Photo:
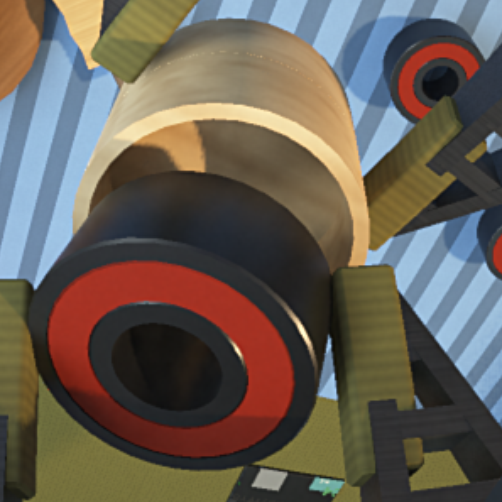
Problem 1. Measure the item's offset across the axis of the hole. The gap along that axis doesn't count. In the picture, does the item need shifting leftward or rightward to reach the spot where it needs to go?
It needs shifting rightward.
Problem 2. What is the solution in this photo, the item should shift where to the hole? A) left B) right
B
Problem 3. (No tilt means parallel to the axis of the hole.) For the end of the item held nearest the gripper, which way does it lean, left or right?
left
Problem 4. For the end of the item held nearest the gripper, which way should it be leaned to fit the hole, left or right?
right
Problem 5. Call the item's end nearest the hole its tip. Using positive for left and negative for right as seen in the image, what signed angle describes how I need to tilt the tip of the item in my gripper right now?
9°
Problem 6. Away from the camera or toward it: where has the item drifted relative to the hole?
Away from it
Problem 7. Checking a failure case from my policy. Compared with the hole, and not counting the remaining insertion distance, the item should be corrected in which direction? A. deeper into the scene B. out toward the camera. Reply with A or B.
B
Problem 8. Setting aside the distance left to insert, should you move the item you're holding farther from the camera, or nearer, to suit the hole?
Nearer
